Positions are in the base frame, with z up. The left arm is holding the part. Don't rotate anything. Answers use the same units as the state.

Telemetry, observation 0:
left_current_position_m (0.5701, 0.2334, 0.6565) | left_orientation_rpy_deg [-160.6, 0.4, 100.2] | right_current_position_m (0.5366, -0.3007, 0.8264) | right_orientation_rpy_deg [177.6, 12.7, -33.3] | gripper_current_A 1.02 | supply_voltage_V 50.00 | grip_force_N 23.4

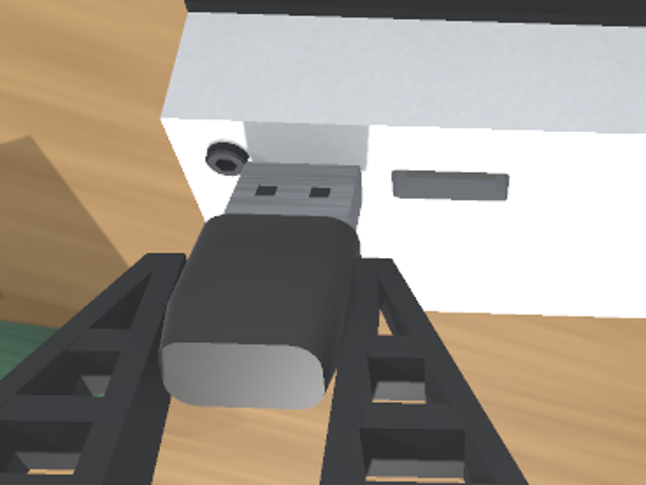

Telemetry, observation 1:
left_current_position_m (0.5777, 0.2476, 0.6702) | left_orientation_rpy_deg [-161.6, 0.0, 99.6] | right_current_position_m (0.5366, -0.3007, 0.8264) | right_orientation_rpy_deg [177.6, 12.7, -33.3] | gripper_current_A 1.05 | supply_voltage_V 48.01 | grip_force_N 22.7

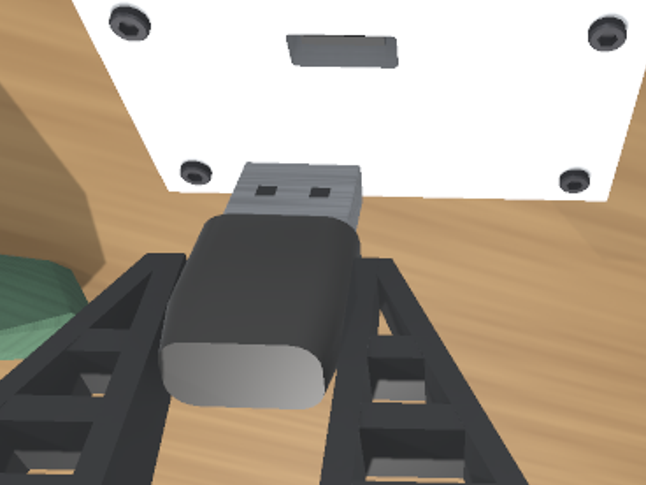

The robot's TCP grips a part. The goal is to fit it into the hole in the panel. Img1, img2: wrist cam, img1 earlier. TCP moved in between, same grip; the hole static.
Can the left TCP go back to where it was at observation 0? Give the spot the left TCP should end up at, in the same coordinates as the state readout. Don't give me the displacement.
(0.5701, 0.2334, 0.6565)
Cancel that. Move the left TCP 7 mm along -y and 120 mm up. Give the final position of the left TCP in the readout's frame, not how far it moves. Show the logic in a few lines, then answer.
Now at (0.5777, 0.2476, 0.6702)
Move by (0.0000, -0.0070, 0.1200)
x: 0.5777 + 0.0000 = 0.5777
y: 0.2476 - 0.0070 = 0.2406
z: 0.6702 + 0.1200 = 0.7902
=> (0.5777, 0.2406, 0.7902)
